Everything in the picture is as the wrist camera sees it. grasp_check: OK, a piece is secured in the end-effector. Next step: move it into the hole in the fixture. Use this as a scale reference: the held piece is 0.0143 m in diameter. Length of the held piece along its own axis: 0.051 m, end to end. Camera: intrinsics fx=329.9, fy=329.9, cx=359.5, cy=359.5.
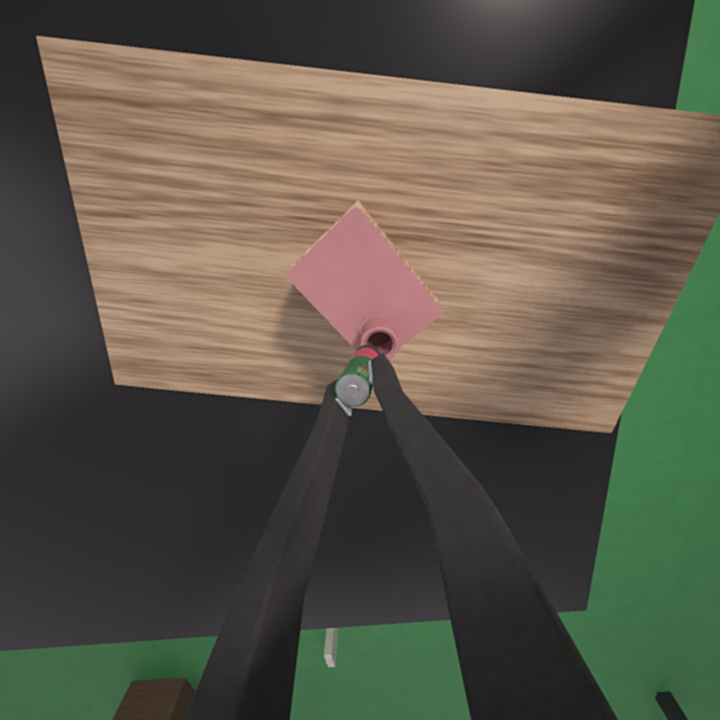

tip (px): (367, 357)
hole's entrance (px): (379, 345)
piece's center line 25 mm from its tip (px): (361, 371)
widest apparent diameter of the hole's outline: 27 px
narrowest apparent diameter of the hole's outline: 25 px
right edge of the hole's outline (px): (393, 345)
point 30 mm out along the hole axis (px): (381, 368)
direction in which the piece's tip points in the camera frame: [0.14, -0.26, 0.96]
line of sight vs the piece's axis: 16°
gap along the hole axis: 8.1 mm
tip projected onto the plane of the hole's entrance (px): (367, 351)
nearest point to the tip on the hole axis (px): (380, 351)
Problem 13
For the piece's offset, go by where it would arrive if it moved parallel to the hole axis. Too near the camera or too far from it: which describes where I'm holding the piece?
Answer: Too far from it.
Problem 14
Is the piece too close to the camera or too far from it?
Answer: Too far
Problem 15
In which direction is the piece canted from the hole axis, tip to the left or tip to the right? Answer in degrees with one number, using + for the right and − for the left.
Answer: 6
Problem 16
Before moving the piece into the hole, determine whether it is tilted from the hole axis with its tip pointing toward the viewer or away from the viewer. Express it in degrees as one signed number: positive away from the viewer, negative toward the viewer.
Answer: 9
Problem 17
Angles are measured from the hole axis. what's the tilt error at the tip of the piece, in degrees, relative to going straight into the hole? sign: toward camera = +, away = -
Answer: -9°
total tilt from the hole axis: 11°
